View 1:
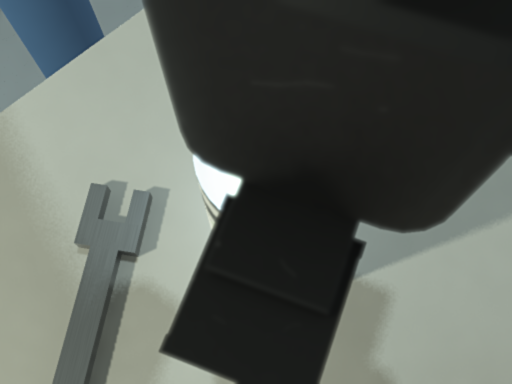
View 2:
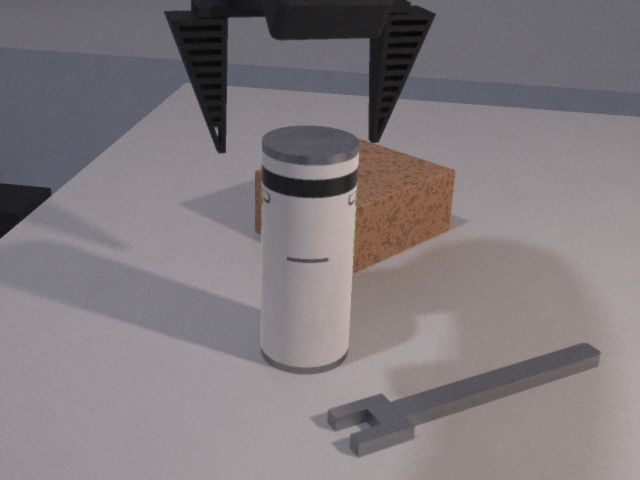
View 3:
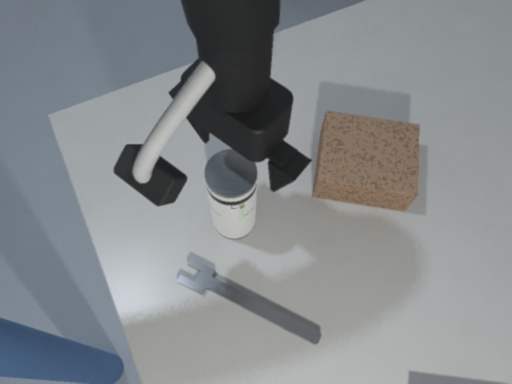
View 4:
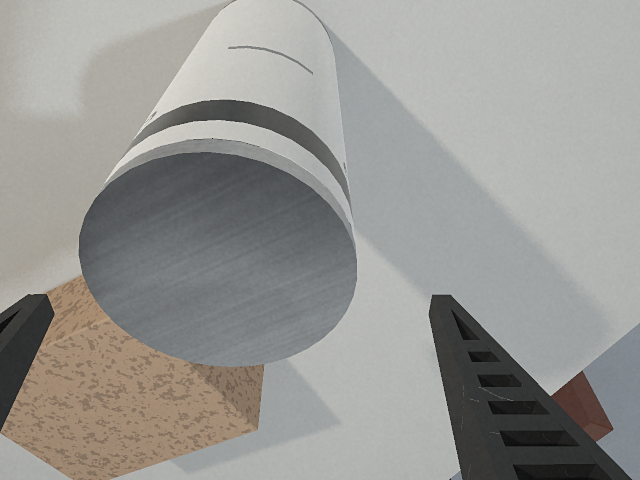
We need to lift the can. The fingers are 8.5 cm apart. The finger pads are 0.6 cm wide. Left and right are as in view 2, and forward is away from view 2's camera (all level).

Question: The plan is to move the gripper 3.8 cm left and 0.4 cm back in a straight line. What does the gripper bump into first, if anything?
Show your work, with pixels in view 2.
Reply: Path of the gripper's tip: (299, 146) to (230, 146)
Height above the table: 12.6 cm to 12.6 cm
After 1.9 cm, a finger hits the can at (340, 129).
Answer: The can
